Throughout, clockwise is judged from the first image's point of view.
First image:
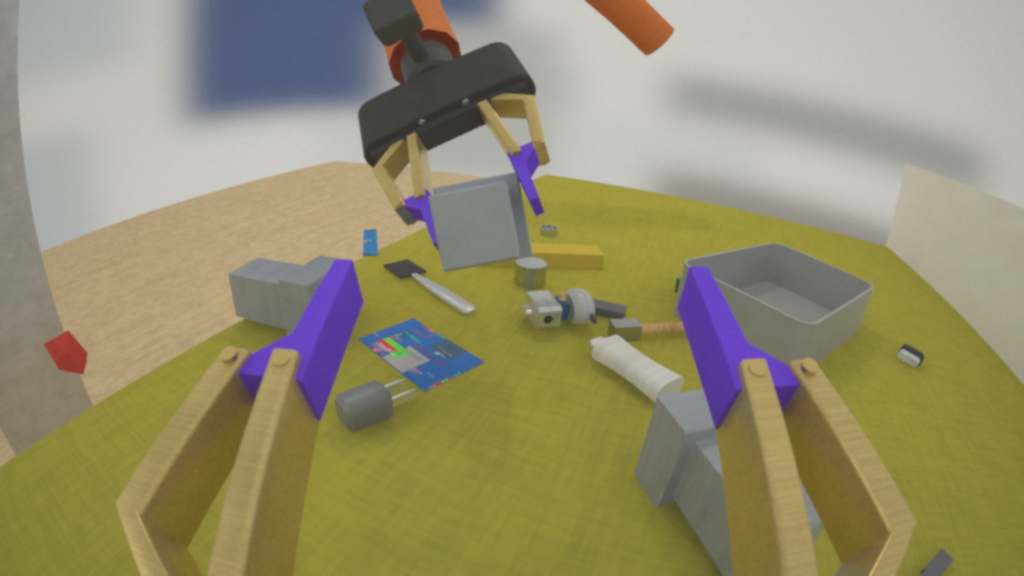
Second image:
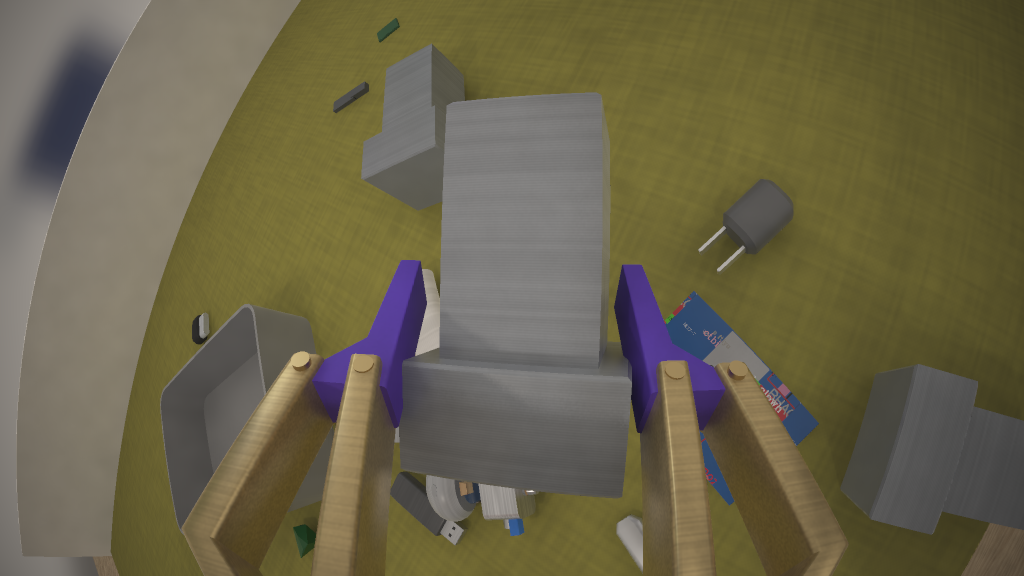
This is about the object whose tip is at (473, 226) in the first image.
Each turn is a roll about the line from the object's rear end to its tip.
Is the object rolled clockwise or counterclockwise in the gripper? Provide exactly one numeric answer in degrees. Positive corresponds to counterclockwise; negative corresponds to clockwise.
-13.4

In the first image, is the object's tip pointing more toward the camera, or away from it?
Toward
